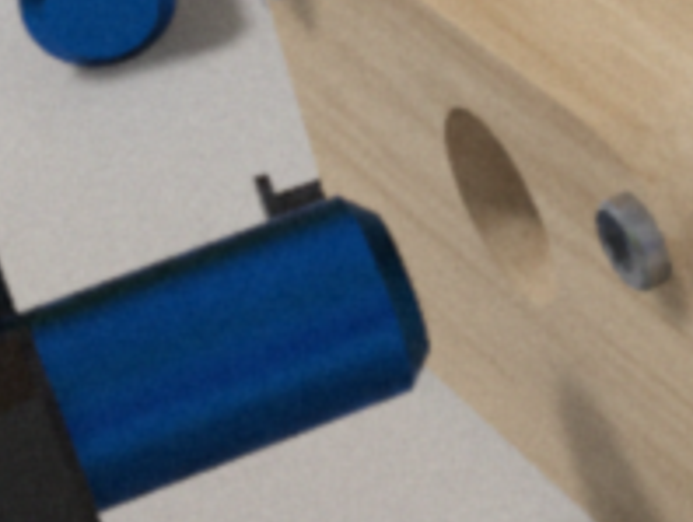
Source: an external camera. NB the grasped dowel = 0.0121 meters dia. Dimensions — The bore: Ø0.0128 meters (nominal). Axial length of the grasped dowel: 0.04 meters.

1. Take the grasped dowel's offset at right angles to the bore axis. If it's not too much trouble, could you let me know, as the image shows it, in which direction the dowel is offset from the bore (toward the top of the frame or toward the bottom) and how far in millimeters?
Toward the bottom of the frame, 1.6 mm
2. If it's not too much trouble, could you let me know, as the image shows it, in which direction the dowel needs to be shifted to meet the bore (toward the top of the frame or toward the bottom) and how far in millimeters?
Toward the top of the frame, 1.6 mm
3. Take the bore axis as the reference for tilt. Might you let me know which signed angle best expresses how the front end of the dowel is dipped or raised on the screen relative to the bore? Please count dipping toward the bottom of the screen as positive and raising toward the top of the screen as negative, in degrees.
+5°
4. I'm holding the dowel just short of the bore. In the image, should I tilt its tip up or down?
Up
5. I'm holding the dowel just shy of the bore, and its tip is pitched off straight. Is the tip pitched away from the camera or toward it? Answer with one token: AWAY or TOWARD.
TOWARD
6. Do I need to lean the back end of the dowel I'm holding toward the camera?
Yes.
